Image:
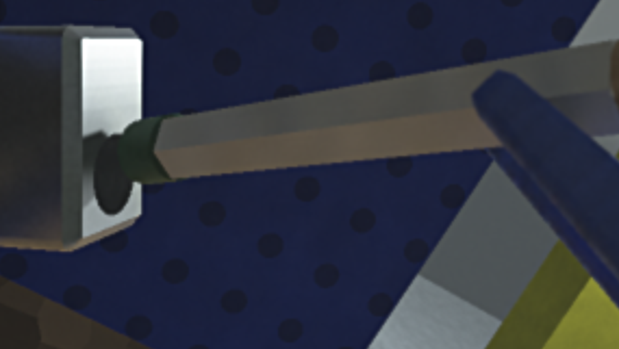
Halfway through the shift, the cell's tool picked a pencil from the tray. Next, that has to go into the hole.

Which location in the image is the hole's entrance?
(115, 174)
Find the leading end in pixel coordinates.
(141, 152)
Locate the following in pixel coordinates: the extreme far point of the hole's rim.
(134, 174)
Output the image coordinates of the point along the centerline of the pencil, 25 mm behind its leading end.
(244, 137)
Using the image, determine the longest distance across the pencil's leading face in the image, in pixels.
53
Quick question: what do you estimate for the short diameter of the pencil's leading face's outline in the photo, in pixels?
43
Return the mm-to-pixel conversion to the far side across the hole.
3.0
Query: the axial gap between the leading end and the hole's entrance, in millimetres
3
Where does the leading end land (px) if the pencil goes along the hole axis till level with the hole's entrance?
(124, 151)
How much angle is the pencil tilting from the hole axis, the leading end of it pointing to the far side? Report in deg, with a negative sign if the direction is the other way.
26
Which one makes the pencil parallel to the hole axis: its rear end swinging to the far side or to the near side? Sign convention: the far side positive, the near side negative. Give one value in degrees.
26
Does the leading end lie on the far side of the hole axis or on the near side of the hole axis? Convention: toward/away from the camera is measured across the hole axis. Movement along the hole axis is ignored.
far side
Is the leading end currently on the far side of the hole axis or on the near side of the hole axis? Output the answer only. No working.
far side
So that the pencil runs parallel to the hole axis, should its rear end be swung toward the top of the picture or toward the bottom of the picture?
down
